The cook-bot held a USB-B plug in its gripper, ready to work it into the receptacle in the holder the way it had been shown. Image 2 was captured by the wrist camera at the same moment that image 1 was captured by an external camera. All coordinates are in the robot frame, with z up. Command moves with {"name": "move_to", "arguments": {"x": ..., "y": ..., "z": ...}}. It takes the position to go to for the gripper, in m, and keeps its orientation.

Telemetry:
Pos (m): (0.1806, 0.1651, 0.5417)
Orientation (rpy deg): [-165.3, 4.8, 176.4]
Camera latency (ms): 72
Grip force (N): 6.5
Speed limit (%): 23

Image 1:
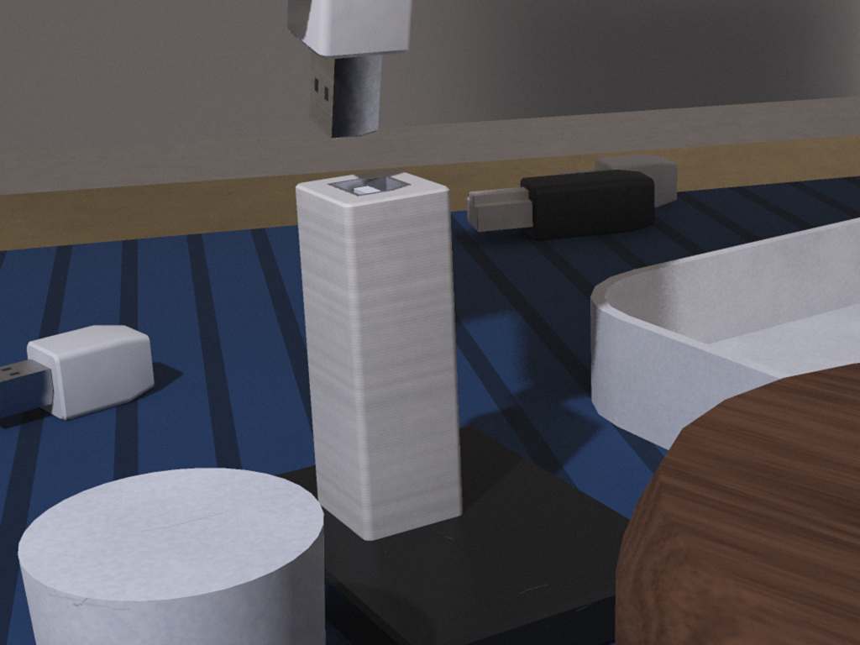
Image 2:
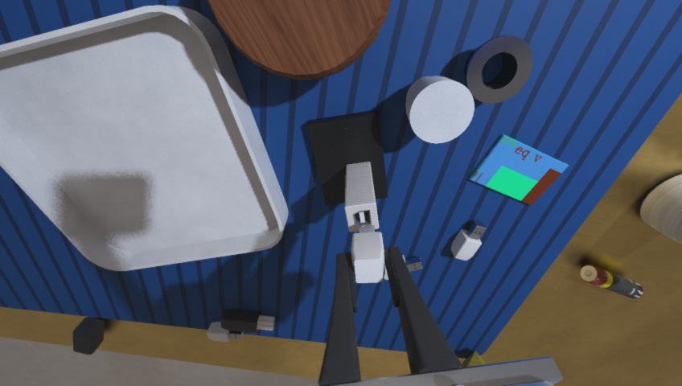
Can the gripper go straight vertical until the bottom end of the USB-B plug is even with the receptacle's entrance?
{"name": "move_to", "arguments": {"x": 0.1806, "y": 0.1651, "z": 0.5338}}
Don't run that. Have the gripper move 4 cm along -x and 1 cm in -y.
{"name": "move_to", "arguments": {"x": 0.1406, "y": 0.1551, "z": 0.5417}}
